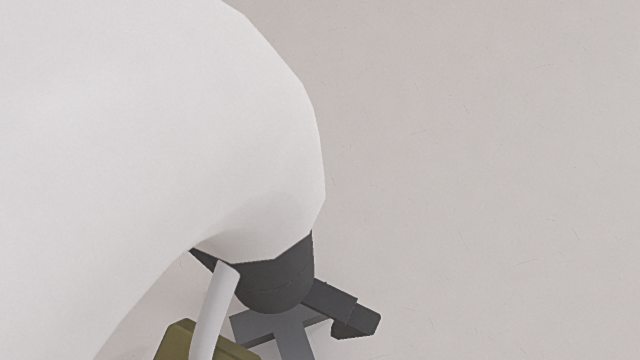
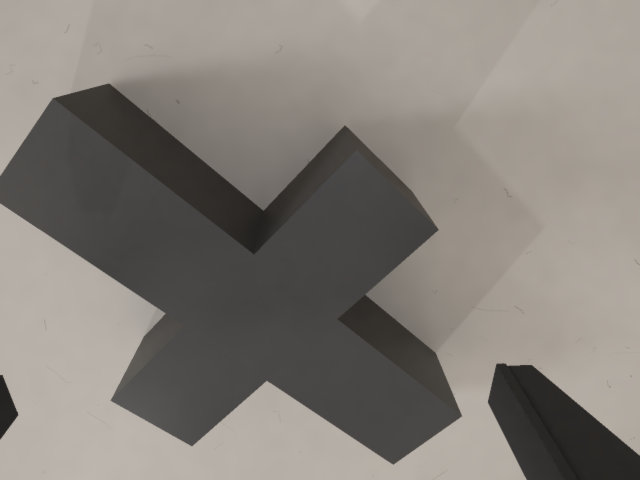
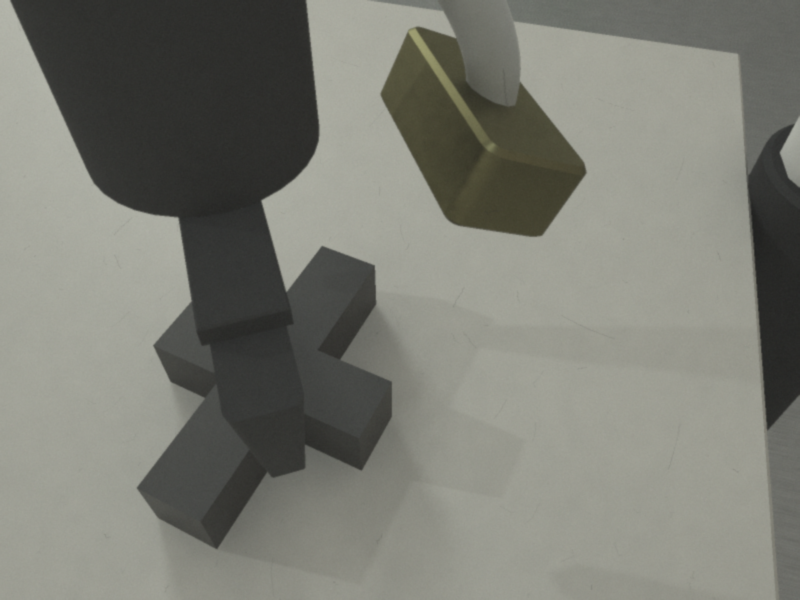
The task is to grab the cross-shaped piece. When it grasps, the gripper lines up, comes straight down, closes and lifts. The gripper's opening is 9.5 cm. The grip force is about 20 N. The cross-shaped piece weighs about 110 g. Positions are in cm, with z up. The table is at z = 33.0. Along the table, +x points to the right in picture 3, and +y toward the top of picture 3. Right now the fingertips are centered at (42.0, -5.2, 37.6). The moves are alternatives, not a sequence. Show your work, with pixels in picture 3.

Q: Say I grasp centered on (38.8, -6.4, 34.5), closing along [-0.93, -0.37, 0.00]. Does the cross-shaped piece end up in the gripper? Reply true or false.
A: Open fingertips: (50, 449) and (304, 369)
Their height above the table: 1.5 cm
Way in: a finger hits the cross-shaped piece at (309, 361).
Answer: false

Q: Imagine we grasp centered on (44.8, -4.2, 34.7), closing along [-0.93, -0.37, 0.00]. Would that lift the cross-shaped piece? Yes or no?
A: Open fingertips: (225, 393) and (454, 320)
Their height above the table: 1.7 cm
Way in: a finger hits the cross-shaped piece at (216, 383).
Answer: No
